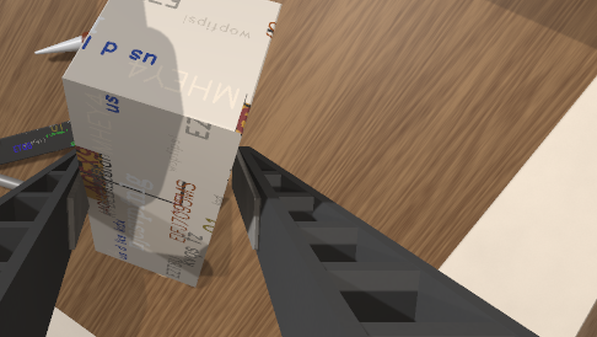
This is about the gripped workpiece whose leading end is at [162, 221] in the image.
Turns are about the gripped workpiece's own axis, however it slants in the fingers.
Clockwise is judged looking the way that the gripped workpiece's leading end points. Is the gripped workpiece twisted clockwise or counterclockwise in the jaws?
Clockwise

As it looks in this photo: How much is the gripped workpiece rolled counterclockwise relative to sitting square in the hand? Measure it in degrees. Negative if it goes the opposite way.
-19

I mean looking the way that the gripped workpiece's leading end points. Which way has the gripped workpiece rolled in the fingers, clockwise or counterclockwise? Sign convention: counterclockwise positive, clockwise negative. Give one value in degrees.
-19

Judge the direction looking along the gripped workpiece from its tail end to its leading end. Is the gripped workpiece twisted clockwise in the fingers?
Yes
